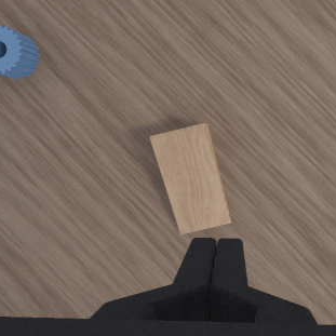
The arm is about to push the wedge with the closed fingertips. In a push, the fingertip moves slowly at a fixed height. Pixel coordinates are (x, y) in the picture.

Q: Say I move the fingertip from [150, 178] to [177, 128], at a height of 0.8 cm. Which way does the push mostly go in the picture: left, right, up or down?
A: up

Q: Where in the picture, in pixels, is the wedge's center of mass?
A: [189, 167]

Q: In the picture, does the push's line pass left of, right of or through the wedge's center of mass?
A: Left of it

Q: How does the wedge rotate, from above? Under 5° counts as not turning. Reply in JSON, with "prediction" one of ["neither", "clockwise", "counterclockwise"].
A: {"prediction": "clockwise"}
